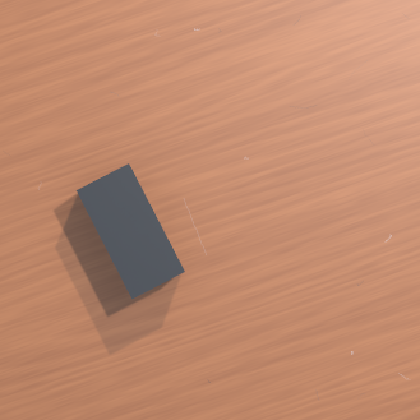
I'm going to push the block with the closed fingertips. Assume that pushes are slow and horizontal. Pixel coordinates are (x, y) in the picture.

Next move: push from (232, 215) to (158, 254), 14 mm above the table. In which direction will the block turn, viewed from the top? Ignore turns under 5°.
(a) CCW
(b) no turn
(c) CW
c
